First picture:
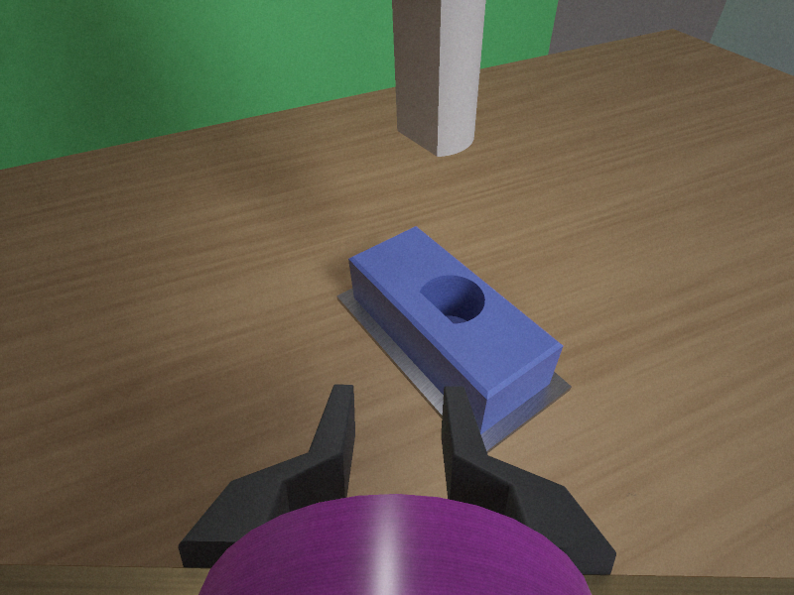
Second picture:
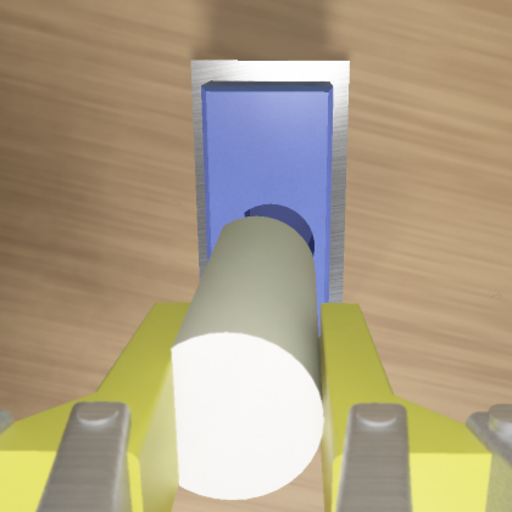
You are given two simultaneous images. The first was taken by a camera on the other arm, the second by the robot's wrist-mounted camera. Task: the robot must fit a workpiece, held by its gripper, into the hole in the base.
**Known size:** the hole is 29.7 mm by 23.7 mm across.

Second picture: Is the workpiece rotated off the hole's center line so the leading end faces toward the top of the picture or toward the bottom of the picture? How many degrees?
0°
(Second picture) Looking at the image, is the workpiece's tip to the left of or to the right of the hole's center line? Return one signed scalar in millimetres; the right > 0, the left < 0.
-0.7
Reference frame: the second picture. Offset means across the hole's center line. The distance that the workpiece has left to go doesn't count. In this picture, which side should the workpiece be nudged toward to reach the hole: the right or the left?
It should be nudged toward the right.
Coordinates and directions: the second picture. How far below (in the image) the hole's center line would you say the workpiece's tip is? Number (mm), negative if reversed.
-14.0
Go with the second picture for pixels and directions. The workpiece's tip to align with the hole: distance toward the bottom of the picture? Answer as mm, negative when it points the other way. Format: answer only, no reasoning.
14.0
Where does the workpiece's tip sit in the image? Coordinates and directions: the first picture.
(434, 135)
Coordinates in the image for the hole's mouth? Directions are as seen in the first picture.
(451, 298)
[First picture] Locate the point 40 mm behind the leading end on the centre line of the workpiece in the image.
(436, 7)
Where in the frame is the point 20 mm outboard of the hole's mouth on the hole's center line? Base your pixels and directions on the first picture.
(453, 265)
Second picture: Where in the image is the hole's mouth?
(270, 246)
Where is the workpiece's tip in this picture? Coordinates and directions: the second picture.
(257, 272)
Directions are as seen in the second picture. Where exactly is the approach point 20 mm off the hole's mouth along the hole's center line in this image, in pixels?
(268, 264)
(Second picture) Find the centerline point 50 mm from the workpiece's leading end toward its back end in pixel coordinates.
(240, 361)
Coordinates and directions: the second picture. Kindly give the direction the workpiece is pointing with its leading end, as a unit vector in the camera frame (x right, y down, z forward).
[0.01, -0.33, 0.94]
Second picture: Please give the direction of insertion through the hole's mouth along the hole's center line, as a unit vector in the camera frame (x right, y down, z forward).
[0.00, -0.33, 0.94]
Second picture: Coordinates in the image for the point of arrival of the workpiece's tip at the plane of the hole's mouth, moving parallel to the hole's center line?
(268, 206)
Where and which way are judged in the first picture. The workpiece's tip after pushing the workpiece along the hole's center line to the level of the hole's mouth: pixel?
(430, 281)
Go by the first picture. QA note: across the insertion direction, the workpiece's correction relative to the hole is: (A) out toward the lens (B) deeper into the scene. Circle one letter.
A
